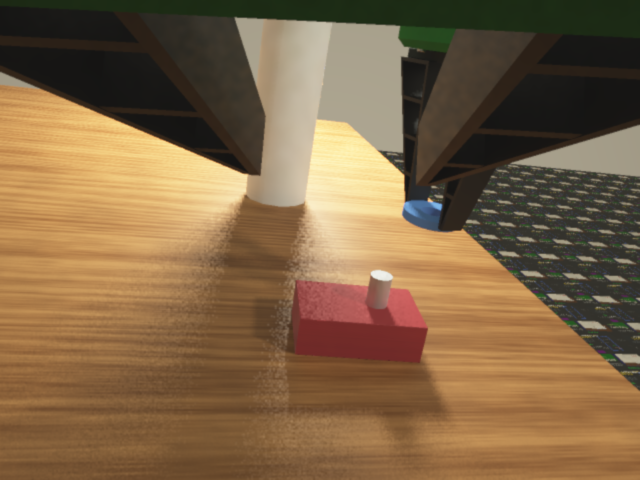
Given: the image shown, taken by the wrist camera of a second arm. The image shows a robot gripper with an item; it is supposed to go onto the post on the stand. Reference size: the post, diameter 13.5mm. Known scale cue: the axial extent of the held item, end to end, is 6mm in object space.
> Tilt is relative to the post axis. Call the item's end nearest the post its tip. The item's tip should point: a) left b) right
b

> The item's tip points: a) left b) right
a

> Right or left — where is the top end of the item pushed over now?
It is pushed over to the right.

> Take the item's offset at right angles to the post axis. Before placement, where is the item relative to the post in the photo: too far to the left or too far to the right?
It's too far to the right.

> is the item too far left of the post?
no

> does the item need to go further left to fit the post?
yes

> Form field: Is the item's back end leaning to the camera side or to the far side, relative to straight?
The back end leans 2.4° to the camera side.

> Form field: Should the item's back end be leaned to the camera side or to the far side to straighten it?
The back end should be leaned 2.4° to the far side.

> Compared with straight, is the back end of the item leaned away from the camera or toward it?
Toward the camera

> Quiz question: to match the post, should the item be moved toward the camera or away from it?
Toward it

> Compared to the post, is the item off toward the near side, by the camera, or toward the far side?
Toward the far side, 29.2 mm.

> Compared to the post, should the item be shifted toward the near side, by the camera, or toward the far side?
Toward the near side, 29.2 mm.
